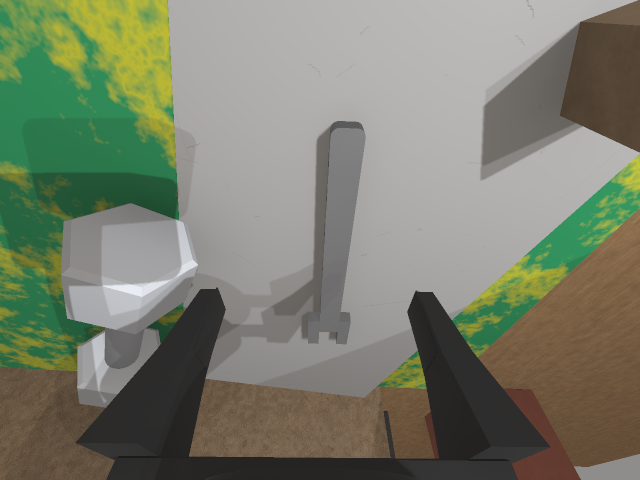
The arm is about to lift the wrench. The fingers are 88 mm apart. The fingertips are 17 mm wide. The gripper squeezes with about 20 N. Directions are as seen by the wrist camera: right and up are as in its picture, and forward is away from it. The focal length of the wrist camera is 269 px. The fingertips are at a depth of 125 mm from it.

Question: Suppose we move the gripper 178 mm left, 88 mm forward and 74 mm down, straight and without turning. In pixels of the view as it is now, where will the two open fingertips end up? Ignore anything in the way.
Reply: [37, 367] and [149, 368]

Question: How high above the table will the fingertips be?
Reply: 43 mm

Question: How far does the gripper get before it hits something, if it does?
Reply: About 48 mm
